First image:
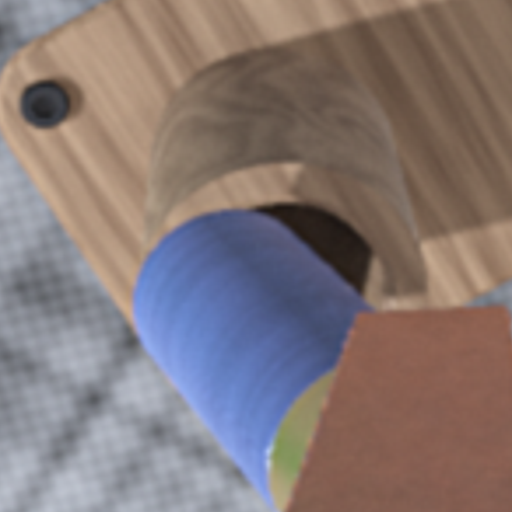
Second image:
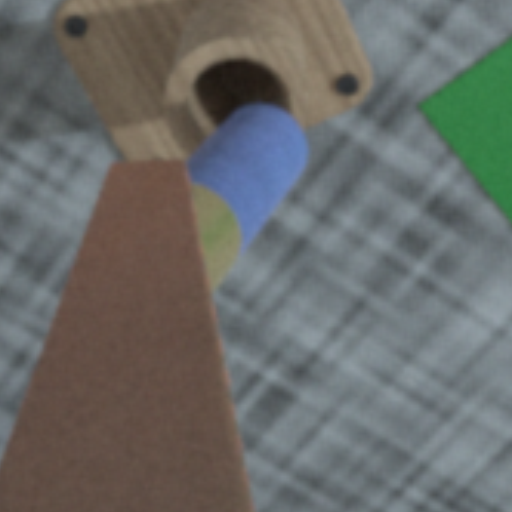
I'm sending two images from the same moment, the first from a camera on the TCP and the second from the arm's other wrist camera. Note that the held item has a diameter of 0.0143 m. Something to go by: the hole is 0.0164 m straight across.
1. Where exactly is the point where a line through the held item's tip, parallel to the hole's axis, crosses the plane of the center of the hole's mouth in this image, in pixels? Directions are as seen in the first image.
(221, 260)
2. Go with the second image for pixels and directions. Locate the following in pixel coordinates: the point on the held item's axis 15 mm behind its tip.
(232, 183)
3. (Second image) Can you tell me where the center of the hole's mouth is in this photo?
(236, 107)
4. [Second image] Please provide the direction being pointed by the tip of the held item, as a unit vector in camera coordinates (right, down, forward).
[0.35, -0.35, 0.87]
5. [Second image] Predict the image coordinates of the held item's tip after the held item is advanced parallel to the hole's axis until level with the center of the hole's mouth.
(265, 129)
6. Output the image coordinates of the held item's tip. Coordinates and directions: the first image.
(222, 293)
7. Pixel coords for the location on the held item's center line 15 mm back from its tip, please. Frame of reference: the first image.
(288, 365)
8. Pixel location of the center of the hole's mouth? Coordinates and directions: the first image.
(285, 298)
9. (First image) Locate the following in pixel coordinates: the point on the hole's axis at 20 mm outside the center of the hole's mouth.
(293, 405)
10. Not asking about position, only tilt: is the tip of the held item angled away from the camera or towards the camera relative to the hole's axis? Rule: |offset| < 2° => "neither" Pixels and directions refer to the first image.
neither
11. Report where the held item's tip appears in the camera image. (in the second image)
(265, 145)
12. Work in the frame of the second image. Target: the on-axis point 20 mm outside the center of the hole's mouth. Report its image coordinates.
(231, 156)
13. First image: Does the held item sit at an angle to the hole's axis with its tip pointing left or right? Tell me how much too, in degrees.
18° left
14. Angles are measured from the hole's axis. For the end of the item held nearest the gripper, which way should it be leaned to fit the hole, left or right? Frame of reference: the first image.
left
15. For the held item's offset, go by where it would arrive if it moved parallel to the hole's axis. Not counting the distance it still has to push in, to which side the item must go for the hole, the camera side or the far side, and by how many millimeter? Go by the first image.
To the far side, 3.7 mm.
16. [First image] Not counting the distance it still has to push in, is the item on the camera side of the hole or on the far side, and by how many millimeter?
On the camera side, 3.7 mm.
